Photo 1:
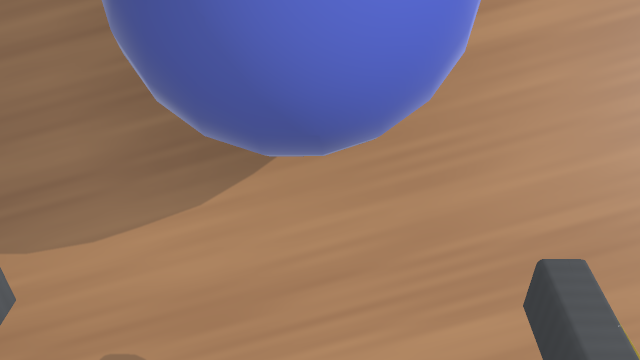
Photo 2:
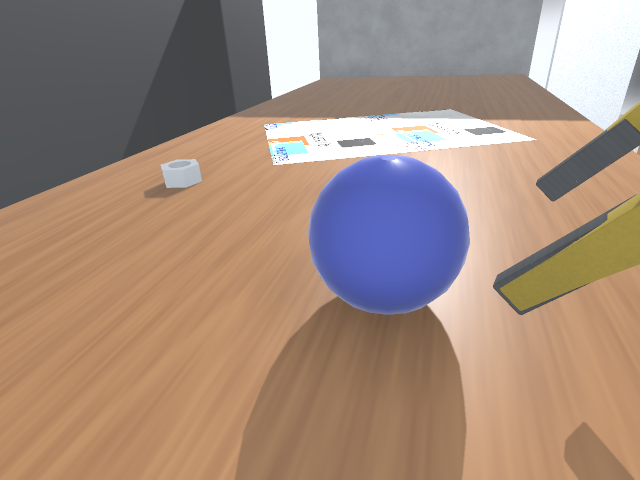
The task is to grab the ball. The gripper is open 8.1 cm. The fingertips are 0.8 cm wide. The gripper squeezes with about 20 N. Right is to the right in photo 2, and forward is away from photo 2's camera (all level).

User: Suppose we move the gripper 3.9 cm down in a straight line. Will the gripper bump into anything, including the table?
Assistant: No.
